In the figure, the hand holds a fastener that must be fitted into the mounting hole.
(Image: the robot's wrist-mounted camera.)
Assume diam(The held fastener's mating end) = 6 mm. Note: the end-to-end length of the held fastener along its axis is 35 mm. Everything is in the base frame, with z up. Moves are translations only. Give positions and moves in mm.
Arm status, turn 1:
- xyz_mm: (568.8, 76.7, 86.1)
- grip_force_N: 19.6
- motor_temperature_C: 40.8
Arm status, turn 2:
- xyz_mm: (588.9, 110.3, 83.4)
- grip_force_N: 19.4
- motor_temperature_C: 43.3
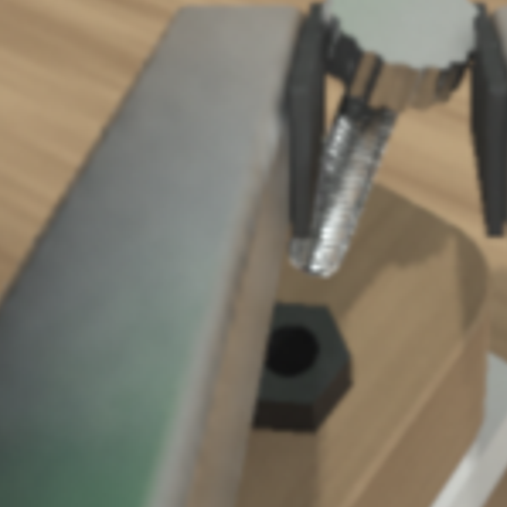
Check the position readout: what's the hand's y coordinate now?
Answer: 110.3

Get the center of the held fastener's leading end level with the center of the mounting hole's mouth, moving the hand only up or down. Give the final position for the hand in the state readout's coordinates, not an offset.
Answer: (588.9, 110.3, 69.0)

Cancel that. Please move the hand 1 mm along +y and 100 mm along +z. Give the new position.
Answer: (588.9, 111.3, 183.4)
